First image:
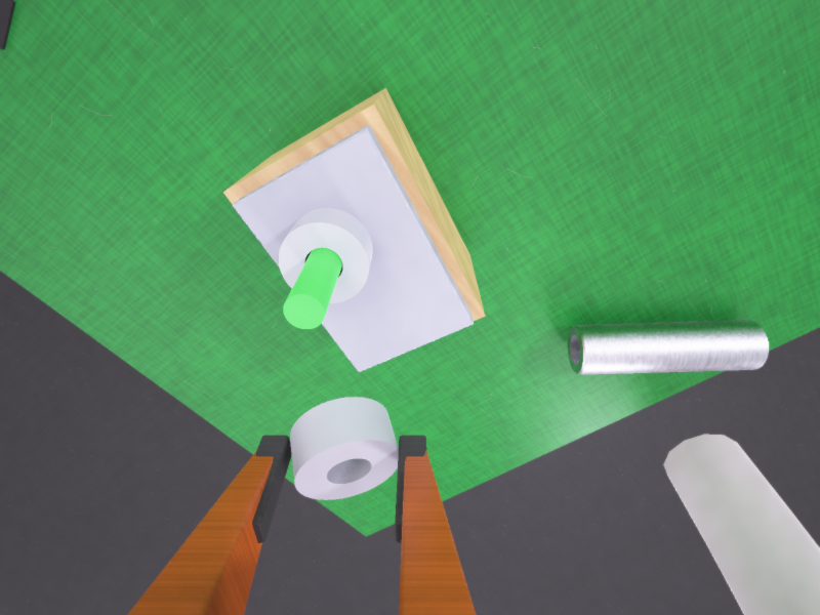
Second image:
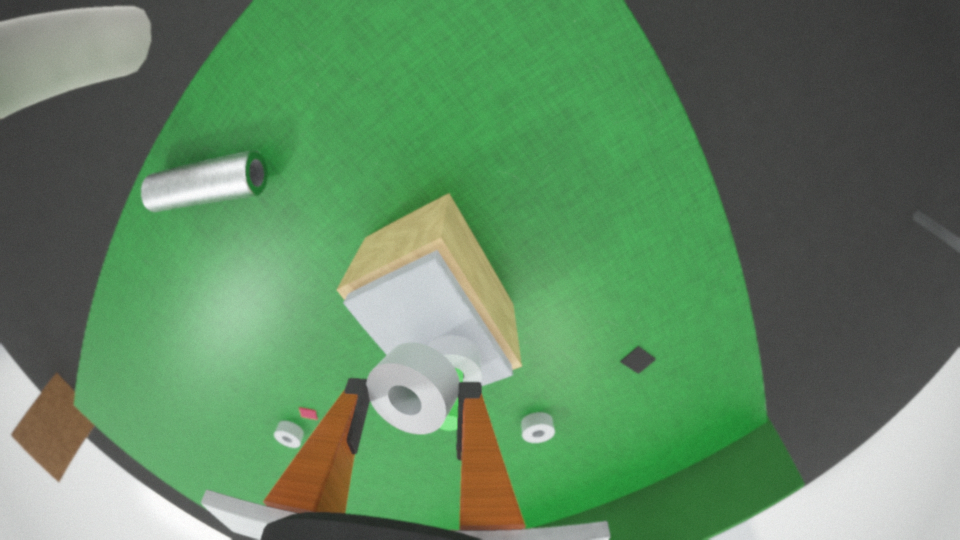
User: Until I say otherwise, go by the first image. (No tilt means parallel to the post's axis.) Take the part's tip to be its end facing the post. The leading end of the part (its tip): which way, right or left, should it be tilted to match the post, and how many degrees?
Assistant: Right, 20°
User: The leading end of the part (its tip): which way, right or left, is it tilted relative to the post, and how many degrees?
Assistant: Left, 20°
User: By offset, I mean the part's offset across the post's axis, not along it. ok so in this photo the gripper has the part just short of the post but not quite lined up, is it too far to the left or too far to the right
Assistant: too far to the right
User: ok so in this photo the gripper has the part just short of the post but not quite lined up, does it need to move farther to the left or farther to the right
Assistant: farther to the left
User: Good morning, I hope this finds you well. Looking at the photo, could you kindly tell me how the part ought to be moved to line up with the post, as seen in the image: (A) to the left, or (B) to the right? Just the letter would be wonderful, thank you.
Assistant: A
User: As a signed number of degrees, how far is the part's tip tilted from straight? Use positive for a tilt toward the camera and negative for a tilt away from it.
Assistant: +5°
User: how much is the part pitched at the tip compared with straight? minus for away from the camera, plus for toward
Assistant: +5°
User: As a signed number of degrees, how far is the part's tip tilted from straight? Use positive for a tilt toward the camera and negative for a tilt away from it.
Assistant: +5°
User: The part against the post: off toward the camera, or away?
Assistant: away
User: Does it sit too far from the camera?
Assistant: Yes.
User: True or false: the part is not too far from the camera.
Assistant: False
